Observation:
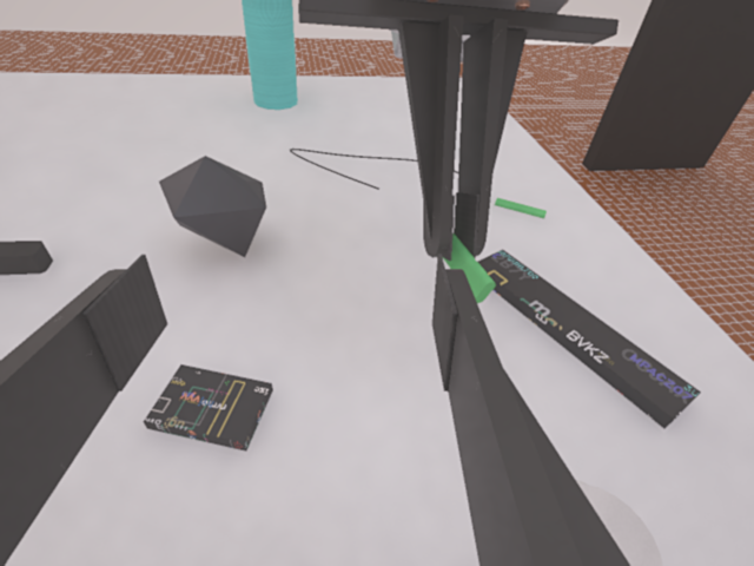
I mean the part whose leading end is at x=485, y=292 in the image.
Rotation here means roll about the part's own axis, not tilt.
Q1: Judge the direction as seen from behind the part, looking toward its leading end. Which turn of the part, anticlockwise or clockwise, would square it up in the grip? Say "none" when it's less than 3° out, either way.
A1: clockwise

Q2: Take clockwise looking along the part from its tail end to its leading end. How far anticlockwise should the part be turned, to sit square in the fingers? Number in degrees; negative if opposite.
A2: -23

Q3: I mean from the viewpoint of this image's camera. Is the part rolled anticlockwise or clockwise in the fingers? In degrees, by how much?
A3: clockwise, 23°
